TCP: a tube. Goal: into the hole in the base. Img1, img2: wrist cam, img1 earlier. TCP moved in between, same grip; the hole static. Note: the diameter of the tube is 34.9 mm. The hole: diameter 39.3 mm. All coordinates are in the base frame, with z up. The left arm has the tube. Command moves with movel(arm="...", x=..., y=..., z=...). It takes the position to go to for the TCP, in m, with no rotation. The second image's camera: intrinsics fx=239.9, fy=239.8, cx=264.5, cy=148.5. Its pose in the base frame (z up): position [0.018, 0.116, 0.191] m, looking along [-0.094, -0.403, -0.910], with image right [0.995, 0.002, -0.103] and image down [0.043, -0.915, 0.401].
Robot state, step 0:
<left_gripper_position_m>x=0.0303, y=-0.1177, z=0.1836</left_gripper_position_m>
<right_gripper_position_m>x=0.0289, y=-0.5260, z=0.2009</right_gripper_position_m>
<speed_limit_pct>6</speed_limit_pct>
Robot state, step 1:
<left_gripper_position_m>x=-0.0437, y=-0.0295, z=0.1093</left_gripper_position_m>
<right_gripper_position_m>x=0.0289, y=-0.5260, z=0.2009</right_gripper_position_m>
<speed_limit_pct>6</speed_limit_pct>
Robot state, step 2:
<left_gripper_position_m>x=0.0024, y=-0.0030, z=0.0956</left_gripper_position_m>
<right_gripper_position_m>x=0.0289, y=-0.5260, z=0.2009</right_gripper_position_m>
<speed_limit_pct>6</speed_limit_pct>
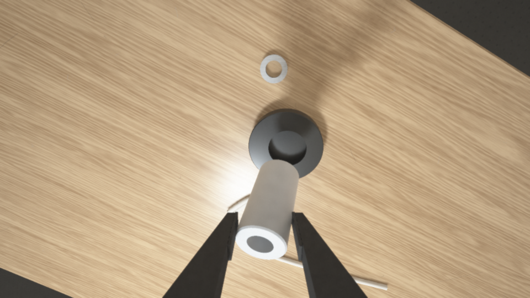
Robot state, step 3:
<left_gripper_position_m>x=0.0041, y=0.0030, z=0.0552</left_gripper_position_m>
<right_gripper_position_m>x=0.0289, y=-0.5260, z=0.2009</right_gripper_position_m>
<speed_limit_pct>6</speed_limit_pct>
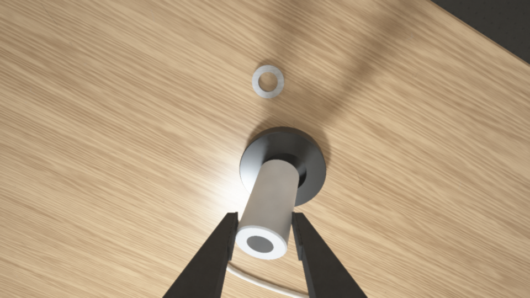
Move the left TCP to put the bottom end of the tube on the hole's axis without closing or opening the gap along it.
movel(arm="left", x=0.0086, y=0.0028, z=0.0552)
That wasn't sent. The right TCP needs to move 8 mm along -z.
movel(arm="right", x=0.0289, y=-0.5260, z=0.1929)
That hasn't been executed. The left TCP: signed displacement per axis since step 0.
x=-0.0262, y=0.1207, z=-0.1284
